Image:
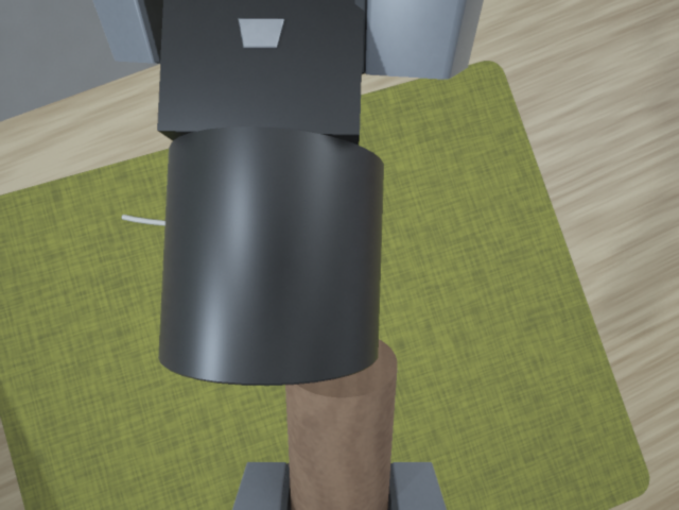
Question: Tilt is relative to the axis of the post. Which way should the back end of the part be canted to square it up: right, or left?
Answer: It should be canted left.
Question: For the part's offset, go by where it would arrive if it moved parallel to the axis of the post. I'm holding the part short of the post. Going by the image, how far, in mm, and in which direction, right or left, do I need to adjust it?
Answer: 10 mm, right
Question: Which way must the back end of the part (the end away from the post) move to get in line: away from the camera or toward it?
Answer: Toward it
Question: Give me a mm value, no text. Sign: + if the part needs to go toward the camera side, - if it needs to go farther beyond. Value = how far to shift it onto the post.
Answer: -16
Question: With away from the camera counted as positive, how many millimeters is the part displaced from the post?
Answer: -16 mm
